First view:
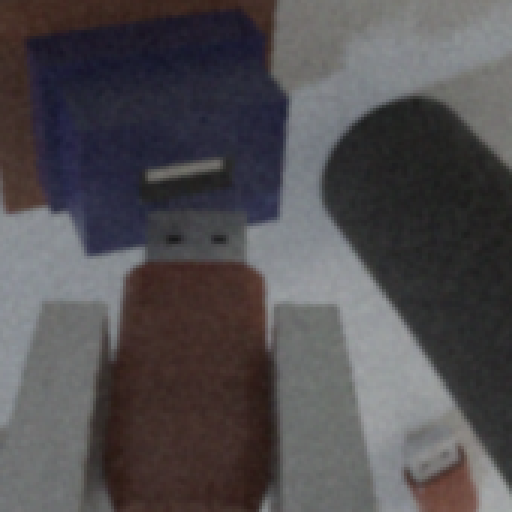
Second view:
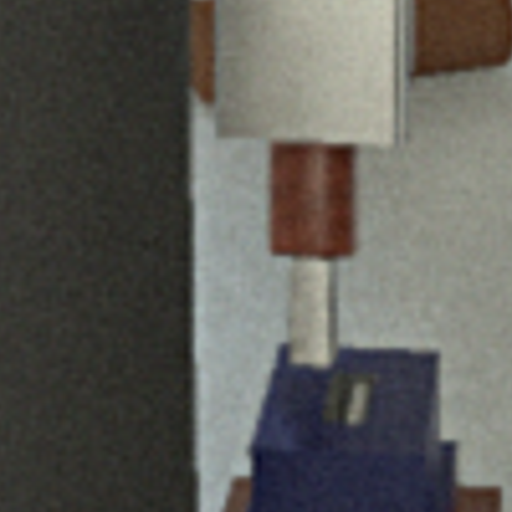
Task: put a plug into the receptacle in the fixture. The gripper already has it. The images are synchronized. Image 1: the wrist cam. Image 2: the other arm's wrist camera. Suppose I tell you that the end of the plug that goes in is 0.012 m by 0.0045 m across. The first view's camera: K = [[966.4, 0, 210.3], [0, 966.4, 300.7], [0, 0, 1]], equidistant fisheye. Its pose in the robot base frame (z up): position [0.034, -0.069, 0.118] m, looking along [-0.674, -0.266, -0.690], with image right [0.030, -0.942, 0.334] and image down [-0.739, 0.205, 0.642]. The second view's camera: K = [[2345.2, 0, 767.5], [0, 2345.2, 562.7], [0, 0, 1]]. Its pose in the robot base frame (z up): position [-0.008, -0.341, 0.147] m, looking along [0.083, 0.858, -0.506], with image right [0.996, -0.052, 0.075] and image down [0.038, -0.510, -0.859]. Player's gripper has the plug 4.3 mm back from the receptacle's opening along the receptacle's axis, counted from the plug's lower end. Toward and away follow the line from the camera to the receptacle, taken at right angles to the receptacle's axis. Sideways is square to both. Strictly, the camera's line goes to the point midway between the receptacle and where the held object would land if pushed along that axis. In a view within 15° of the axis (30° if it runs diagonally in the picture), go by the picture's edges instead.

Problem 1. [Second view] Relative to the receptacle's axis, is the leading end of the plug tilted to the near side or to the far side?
Near side
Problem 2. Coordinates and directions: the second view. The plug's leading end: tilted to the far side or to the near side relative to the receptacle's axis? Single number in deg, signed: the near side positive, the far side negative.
20
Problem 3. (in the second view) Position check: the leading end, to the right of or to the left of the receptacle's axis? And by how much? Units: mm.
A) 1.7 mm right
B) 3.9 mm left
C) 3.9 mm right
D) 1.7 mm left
B
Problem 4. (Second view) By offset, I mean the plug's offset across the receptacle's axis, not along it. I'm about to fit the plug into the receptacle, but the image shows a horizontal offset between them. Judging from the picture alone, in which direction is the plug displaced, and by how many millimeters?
Left, 3.9 mm.
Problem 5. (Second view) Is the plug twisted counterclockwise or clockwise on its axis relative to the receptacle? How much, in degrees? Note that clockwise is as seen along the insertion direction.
Counterclockwise, 2 degrees
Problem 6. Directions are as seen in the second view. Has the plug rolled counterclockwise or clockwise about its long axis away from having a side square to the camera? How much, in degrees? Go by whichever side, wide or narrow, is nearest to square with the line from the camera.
Clockwise, 5 degrees
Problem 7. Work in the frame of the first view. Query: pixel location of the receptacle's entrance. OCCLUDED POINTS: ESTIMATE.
(186, 179)
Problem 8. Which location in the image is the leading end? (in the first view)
(197, 224)
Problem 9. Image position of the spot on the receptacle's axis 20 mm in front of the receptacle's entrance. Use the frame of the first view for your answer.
(245, 280)
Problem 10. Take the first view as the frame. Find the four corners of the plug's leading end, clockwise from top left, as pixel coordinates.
(147, 209), (246, 210), (246, 239), (149, 238)
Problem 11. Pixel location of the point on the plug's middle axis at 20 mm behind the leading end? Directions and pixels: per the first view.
(192, 339)
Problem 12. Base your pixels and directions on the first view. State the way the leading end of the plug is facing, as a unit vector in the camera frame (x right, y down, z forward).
[0.02, -0.68, 0.74]
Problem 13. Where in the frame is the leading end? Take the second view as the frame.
(313, 361)
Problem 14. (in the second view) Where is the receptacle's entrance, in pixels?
(349, 397)
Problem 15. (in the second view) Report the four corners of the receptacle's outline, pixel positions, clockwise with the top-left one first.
(333, 372), (376, 373), (366, 423), (321, 421)
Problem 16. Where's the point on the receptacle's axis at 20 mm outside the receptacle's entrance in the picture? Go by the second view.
(346, 233)
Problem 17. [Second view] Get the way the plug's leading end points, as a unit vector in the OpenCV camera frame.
[-0.05, 0.98, 0.18]
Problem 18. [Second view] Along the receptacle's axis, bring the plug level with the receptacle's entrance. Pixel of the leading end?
(314, 395)
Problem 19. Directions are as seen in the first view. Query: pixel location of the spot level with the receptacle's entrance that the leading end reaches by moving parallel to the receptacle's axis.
(186, 204)
